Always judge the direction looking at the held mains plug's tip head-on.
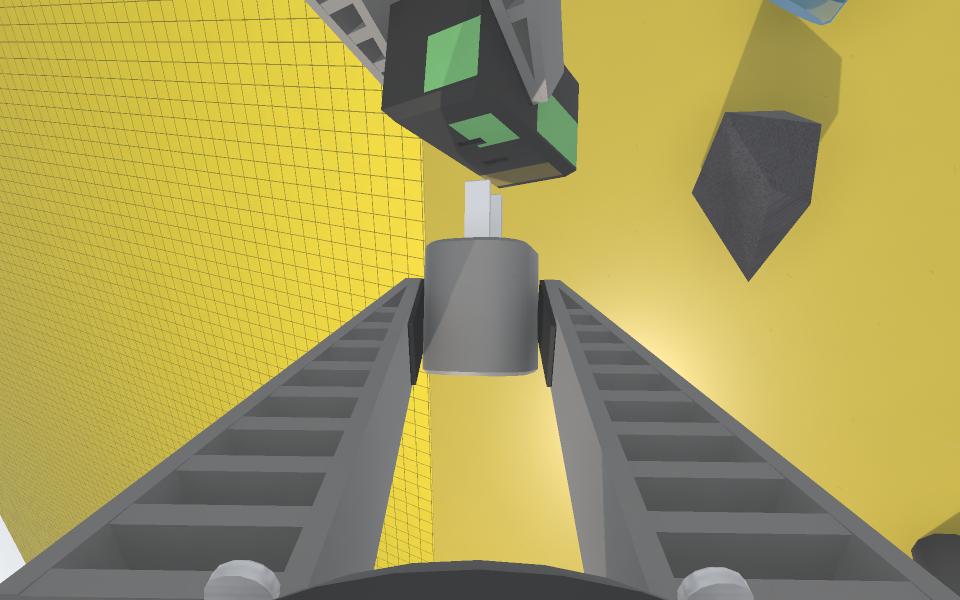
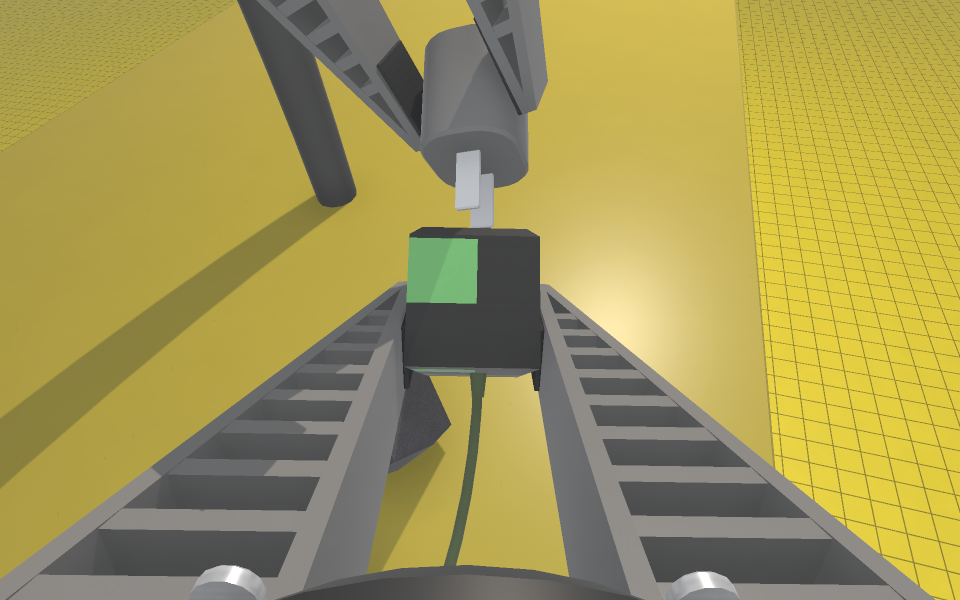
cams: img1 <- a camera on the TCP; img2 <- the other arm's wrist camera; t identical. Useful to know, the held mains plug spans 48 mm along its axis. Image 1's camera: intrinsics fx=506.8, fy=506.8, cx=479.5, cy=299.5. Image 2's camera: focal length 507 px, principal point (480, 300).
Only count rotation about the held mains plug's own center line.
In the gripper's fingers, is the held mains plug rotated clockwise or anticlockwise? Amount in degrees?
15° clockwise
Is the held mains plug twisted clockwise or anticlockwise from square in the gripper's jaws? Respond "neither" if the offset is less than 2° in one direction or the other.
Clockwise
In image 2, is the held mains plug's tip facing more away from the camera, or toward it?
Toward
